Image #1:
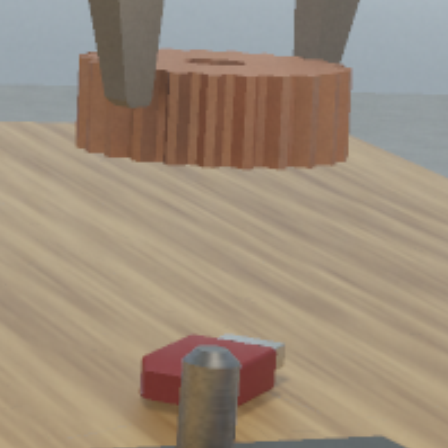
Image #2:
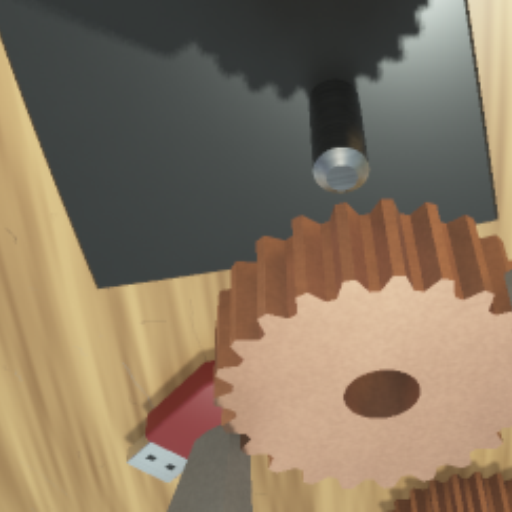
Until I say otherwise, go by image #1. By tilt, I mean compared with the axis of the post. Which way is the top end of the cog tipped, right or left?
It's tipped left.

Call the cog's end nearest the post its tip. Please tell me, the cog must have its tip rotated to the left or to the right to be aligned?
To the left.

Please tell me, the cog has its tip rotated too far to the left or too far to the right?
Too far to the right.

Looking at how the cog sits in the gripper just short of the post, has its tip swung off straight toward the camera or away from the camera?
Its tip has swung 2° toward the camera.

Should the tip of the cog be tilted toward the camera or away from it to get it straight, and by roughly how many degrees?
Away from the camera, 2°

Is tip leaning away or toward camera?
toward

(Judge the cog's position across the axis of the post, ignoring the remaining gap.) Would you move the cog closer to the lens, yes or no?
Yes

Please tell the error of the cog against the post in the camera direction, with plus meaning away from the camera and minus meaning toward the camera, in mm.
+0.9 mm

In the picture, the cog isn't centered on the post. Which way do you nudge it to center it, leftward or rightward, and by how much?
Rightward, 2.6 mm

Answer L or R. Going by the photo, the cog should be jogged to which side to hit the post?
R
